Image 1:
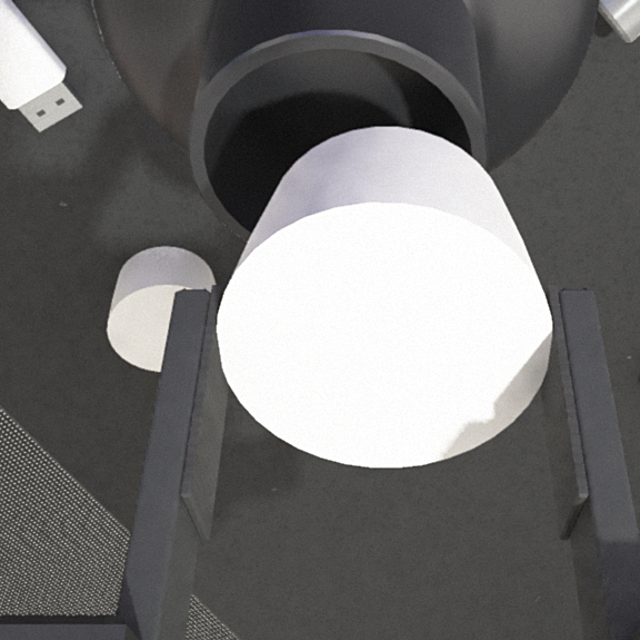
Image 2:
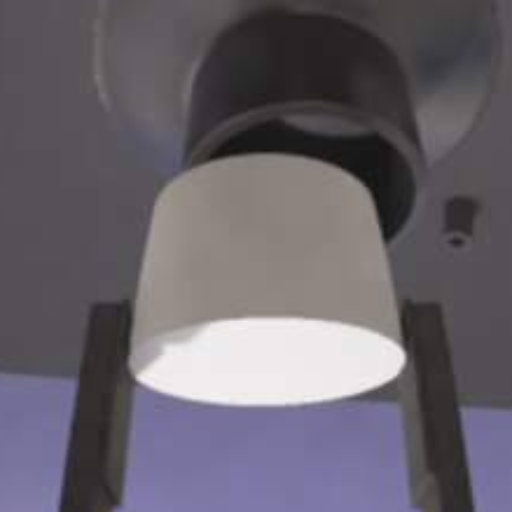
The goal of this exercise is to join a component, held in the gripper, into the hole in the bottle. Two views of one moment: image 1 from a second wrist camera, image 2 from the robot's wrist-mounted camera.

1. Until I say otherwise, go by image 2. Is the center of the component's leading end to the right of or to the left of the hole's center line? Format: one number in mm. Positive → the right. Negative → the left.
-6.0
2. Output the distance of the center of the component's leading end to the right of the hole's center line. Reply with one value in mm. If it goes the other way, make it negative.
-6.0
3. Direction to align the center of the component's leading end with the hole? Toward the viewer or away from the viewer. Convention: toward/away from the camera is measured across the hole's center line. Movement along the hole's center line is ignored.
away
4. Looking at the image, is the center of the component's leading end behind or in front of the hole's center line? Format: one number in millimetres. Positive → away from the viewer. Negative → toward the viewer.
-5.3
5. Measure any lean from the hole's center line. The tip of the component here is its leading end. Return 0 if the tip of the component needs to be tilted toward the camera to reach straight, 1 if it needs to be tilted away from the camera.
1
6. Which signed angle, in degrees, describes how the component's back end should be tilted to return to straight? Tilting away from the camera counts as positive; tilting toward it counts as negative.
-13.1°
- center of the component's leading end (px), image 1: (386, 240)
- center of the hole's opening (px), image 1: (338, 168)
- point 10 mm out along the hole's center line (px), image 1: (336, 222)
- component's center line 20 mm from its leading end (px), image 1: (384, 336)
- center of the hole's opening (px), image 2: (304, 201)
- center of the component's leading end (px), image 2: (264, 215)
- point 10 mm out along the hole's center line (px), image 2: (307, 251)
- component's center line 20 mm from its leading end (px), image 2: (266, 350)
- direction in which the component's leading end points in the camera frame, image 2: [-0.01, -0.94, 0.33]
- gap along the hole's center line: 7.8 mm
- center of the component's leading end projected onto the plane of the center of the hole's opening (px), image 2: (264, 177)
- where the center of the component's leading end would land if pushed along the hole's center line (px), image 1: (386, 198)
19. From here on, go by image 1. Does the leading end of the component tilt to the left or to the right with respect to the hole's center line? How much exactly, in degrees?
right, 1.3 deg
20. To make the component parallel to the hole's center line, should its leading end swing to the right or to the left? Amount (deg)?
left, 1.3 deg
